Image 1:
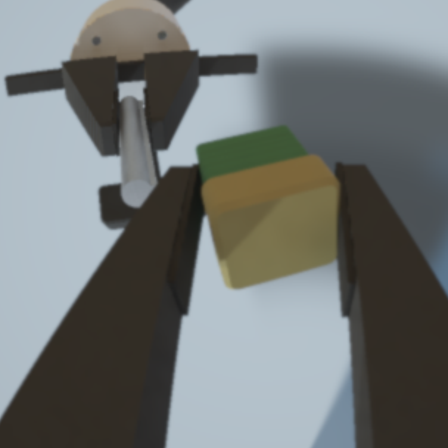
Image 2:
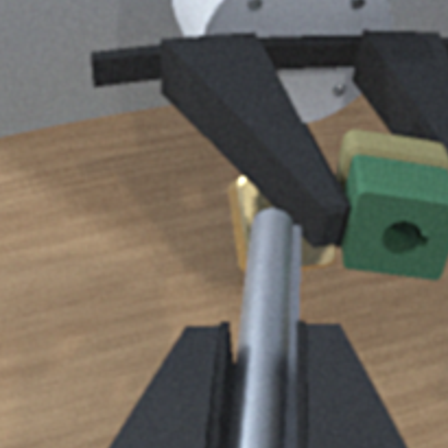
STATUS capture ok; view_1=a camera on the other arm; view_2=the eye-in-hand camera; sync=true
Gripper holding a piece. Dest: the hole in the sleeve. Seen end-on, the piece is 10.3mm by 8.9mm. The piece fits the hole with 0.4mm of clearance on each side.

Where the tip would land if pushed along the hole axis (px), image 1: (138, 209)
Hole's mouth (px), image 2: (402, 238)
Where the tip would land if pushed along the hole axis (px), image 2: (273, 207)
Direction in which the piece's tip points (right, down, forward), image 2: [0.06, -0.72, 0.69]
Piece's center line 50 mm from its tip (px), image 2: (259, 401)
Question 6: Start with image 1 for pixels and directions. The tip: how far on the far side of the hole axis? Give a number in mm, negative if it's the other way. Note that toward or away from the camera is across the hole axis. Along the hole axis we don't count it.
+2.9
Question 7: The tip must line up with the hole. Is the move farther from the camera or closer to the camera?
Closer
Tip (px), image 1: (137, 193)
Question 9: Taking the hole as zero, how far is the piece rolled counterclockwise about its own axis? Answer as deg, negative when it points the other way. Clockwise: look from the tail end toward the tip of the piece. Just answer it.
-1.2
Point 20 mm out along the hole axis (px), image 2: (414, 293)
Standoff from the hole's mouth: 7.7 mm
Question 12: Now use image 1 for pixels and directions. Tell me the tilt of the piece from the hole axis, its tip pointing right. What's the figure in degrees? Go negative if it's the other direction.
+1.3
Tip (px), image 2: (272, 226)
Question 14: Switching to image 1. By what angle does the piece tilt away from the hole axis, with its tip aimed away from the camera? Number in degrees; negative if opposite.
-0.7
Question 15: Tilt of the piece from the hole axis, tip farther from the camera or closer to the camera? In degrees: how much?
Closer, 0.7 degrees
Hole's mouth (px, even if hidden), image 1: (247, 170)
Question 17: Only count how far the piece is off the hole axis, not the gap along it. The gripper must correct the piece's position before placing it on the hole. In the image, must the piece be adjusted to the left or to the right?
To the right
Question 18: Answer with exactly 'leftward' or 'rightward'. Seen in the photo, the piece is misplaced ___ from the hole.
leftward
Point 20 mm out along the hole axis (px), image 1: (231, 137)
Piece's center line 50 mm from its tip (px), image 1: (130, 123)
